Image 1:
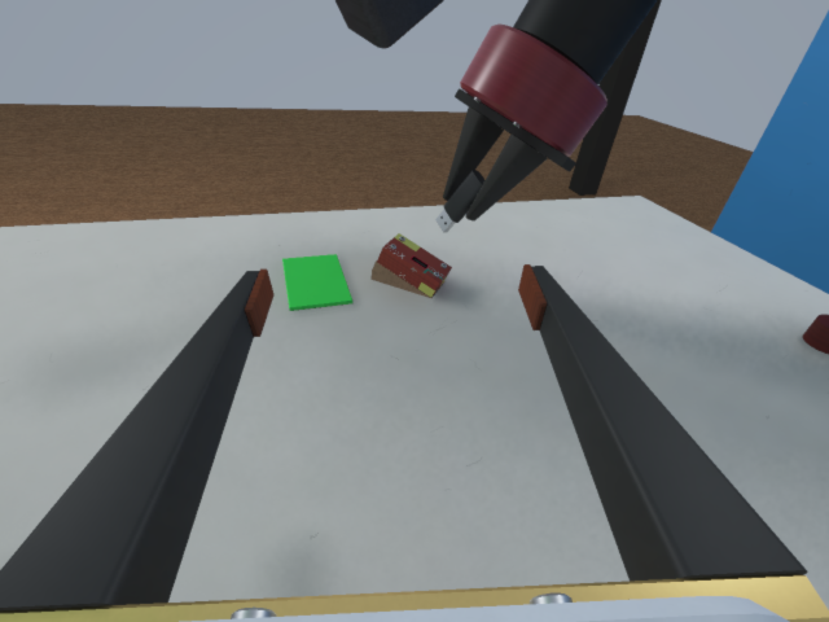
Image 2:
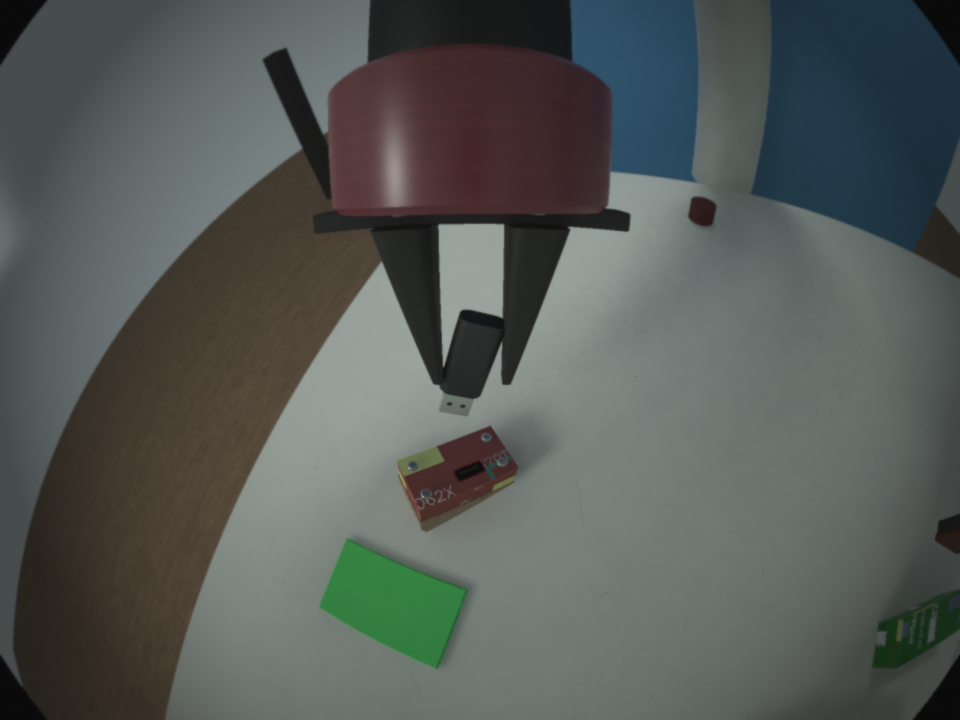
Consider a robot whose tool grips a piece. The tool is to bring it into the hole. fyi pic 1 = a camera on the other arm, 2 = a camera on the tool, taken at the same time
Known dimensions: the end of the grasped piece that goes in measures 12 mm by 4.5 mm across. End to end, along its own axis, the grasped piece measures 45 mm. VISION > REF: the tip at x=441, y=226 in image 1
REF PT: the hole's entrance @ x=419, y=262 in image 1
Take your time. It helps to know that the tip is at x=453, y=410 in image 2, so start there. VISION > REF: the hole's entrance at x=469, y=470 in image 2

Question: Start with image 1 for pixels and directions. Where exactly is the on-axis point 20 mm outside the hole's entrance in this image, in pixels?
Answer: x=430, y=240
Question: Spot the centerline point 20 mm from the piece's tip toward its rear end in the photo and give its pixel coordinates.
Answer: x=458, y=206
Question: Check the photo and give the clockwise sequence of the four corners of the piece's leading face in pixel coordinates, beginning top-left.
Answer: x=435, y=219, x=439, y=219, x=447, y=232, x=443, y=232
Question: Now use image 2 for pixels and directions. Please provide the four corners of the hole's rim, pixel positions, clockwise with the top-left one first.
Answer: x=453, y=471, x=479, y=460, x=485, y=470, x=459, y=481
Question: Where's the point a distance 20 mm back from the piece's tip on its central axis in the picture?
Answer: x=465, y=374
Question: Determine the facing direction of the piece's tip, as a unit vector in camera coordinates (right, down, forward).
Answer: [-0.27, 0.75, 0.60]
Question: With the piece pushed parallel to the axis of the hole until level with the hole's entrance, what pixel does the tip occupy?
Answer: x=451, y=442
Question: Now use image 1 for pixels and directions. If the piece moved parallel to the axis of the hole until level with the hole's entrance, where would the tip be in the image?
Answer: x=427, y=252
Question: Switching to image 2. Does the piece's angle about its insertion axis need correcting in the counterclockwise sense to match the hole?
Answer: Yes.
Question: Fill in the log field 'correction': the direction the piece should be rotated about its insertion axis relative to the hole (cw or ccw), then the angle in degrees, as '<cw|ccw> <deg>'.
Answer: ccw 28.3
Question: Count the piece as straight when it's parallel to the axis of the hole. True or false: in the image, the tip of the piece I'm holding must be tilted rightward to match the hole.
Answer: True
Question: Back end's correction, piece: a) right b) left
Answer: b
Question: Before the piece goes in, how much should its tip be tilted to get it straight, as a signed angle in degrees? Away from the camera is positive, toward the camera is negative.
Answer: +6.0°
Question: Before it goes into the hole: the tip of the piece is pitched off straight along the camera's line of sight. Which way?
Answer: Toward the lens
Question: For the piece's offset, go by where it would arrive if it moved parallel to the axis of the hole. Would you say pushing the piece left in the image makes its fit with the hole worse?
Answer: Yes
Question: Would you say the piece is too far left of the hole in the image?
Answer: Yes
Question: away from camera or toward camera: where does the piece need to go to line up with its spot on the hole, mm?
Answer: toward camera, 13.5 mm
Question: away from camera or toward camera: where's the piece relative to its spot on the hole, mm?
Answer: away from camera, 13.5 mm
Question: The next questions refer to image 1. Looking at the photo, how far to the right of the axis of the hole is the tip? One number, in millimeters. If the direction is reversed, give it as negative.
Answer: 1.7
